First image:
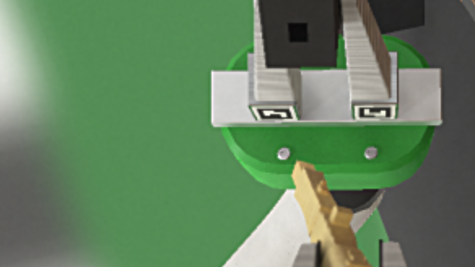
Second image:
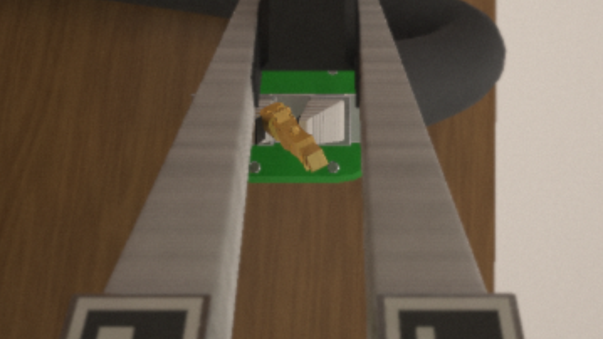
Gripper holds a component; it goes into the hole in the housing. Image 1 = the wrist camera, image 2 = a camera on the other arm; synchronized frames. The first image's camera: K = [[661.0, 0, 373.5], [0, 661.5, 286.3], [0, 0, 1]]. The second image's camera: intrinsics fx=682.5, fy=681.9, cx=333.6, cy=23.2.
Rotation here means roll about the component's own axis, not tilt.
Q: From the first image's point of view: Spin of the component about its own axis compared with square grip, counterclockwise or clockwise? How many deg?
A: clockwise, 23°
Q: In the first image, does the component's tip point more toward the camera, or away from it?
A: away
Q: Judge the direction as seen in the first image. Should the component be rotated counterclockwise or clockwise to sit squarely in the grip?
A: counterclockwise
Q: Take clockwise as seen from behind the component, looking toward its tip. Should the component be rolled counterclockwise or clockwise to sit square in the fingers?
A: counterclockwise
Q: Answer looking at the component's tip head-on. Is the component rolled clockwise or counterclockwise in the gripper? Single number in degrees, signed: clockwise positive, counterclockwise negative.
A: -23
